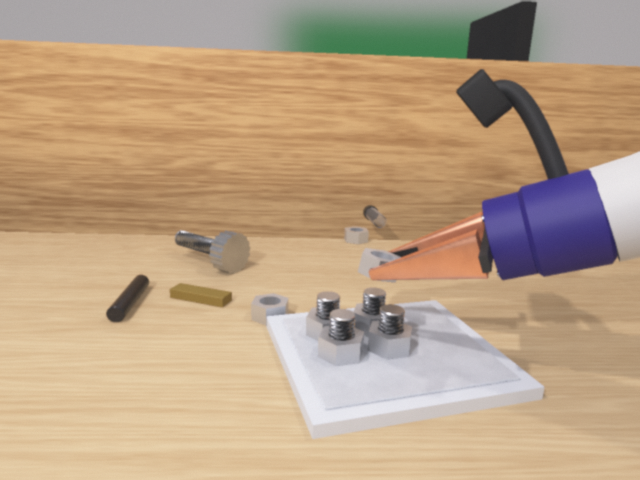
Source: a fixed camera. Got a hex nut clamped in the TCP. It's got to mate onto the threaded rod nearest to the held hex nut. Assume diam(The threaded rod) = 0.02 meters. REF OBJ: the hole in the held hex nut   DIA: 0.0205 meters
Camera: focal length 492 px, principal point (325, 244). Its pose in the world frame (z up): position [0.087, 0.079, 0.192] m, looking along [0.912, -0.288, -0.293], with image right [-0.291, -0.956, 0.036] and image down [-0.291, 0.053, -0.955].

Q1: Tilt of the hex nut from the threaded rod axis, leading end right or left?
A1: left
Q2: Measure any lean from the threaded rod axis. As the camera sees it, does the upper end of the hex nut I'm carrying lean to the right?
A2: Yes
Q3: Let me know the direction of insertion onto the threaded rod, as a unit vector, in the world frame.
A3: [0.00, 0.00, -1.00]
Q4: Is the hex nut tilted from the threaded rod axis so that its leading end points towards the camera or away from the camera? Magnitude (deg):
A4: towards, 3 degrees
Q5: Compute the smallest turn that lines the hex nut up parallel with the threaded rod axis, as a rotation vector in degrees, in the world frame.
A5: [-10, 1, 0]
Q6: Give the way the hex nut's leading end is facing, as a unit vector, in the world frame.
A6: [0.02, 0.18, -0.98]
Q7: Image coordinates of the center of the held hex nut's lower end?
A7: (377, 274)
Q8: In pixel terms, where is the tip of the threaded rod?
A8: (374, 291)
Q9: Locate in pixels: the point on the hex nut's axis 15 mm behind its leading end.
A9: (382, 257)
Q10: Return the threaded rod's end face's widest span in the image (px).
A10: 22 px
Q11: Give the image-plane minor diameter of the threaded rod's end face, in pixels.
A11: 8 px
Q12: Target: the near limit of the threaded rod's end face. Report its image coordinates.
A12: (374, 295)
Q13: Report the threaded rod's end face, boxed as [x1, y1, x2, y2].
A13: [364, 287, 385, 295]
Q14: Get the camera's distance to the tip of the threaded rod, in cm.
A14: 41.9 cm
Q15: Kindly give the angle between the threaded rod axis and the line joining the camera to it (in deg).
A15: 68 degrees
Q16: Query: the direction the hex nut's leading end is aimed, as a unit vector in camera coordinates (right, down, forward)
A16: [-0.21, 0.94, 0.25]
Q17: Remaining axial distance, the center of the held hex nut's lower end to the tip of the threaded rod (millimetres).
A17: 15.3 mm
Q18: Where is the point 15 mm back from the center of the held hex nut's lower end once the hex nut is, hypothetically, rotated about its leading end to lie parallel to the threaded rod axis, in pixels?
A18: (379, 257)
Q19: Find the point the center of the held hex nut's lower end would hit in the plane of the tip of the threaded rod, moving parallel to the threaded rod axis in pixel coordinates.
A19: (376, 291)
